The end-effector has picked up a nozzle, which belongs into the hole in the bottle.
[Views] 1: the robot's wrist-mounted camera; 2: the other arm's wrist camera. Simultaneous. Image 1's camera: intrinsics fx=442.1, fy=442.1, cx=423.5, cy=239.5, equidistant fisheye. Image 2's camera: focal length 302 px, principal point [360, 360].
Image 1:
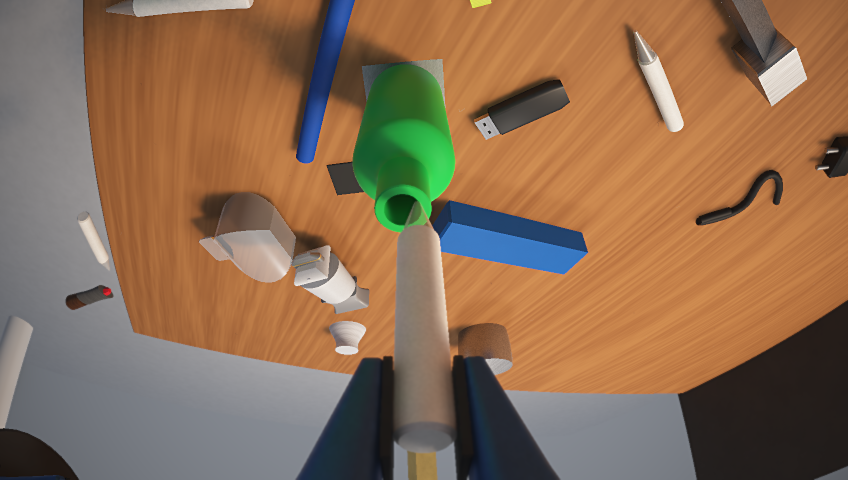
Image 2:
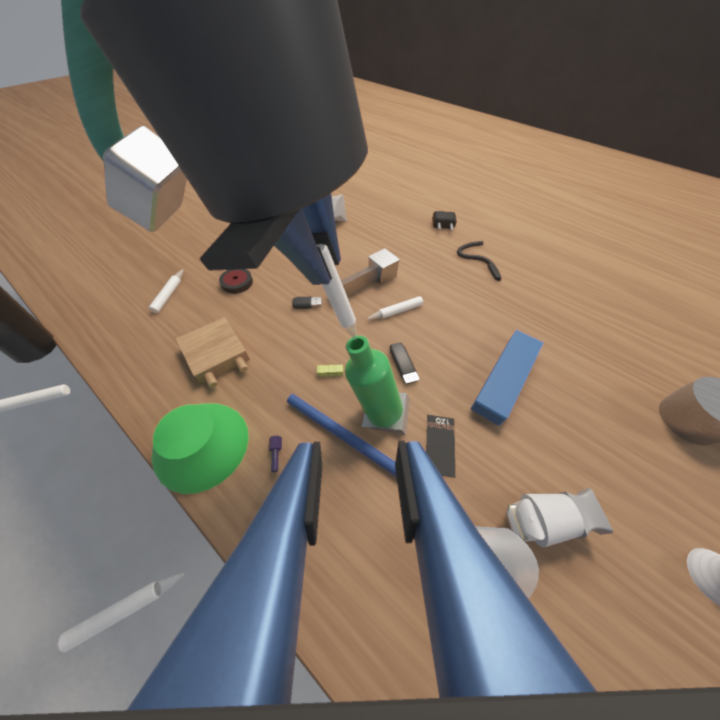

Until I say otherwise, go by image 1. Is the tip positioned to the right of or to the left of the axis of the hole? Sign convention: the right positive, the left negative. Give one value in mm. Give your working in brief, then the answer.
Tip at [417, 204], hole at [402, 210]
Gap along the axis ≈ 0.2 mm
Pushed straight in, it lands at [417, 203]
Its miss has a component of 14.6 px to the right
Scale that way ≈ 3.39 px/mm
Offset = 14.6 / 3.39 = 4.3 mm
=> 4.3
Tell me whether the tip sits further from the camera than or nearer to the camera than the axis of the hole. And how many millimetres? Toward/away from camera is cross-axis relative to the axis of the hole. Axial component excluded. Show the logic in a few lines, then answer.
Image 1: tip at [417, 204], hole at [402, 210]
Image 2: tip at [355, 339], hole at [356, 344]
Let g be the gap along the axis, d the offset away from image 1's camera, and s the offset to the right in image 1
s ≈ 4.3 mm
In image 1 it looks -1.9 mm out along the axis: 0.55 g + 0.84 d - 0.03 s = -1.9
In image 2 it looks 3.6 mm out along the axis: 0.68 g - 0.41 d + 0.6 s = 3.6
Solving: g = 0.2 mm, d = -2.2 mm
=> 2.2 mm nearer
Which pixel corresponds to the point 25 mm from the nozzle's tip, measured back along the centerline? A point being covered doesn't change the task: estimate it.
[418, 257]
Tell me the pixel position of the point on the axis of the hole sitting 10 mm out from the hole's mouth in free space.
[402, 229]
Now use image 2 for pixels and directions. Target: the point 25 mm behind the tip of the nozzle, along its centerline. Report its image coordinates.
[345, 314]
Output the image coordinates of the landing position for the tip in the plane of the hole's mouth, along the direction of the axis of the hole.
[355, 339]
